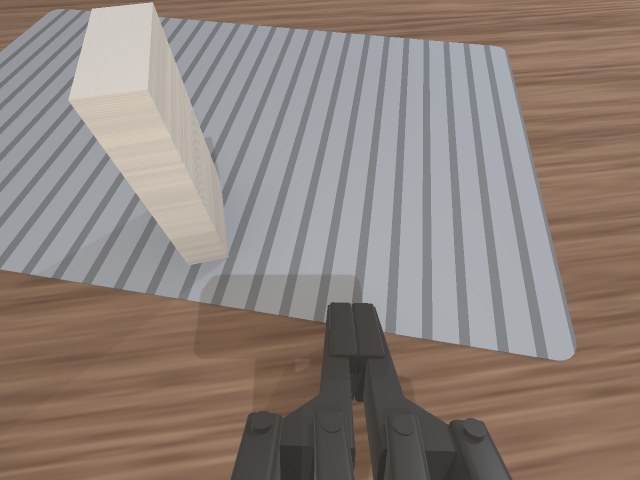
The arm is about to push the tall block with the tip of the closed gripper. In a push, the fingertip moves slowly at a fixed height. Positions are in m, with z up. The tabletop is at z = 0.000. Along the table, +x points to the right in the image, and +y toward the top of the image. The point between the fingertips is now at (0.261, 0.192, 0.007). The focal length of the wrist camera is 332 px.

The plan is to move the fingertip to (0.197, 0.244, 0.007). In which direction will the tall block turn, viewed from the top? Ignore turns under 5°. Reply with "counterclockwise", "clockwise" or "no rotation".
clockwise
